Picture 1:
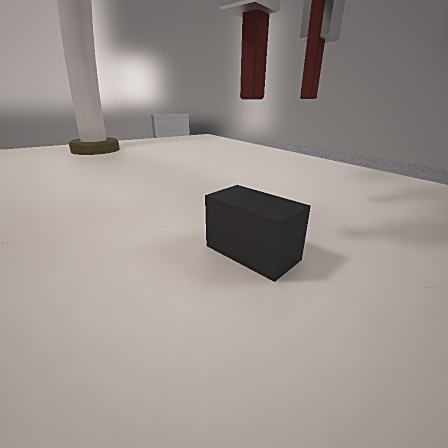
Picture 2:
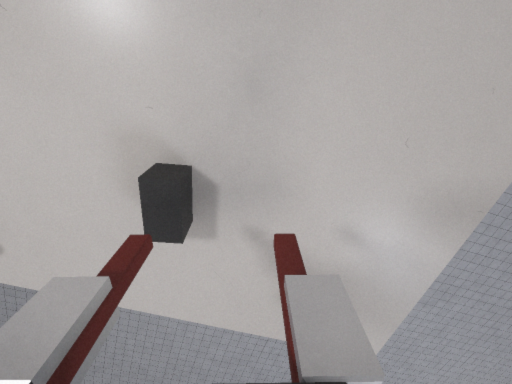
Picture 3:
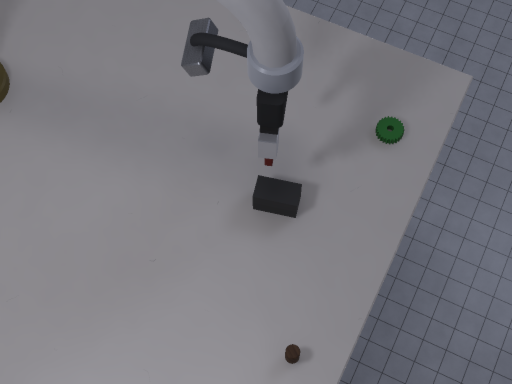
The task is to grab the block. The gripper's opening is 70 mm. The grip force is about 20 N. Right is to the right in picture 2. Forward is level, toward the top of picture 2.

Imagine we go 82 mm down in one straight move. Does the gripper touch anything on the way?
Yes
